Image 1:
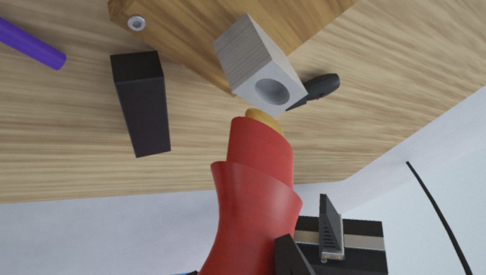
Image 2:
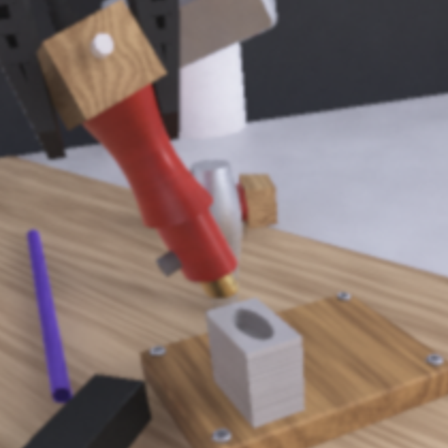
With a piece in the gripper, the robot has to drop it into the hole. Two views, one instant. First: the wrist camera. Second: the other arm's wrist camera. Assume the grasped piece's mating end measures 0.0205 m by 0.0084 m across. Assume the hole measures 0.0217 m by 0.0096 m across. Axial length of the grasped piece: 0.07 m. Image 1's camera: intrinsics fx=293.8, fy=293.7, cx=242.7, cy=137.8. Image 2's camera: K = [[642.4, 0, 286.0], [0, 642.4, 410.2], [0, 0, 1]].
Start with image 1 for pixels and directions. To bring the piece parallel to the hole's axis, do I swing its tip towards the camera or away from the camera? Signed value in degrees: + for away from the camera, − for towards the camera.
-8
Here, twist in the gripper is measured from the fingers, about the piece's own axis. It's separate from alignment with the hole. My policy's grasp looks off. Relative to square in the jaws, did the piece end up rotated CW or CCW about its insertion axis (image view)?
CCW
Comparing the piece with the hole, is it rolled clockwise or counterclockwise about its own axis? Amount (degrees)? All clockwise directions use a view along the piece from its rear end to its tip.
2° counterclockwise
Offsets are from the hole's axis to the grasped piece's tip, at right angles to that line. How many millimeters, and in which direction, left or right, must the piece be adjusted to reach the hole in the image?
7 mm, right
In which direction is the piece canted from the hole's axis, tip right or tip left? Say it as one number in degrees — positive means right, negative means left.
23
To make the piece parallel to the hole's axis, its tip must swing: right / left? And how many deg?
23° left
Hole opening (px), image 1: (273, 92)
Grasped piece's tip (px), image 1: (265, 122)
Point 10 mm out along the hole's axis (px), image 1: (283, 113)
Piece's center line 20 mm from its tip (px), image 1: (262, 175)
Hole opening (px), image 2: (251, 323)
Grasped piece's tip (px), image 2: (222, 289)
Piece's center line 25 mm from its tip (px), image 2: (175, 209)
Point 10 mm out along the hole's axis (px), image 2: (248, 292)
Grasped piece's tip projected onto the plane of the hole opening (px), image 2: (226, 324)
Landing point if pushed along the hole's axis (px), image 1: (254, 99)
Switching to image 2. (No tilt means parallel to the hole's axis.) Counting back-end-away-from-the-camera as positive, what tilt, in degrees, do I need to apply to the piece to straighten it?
-6 degrees
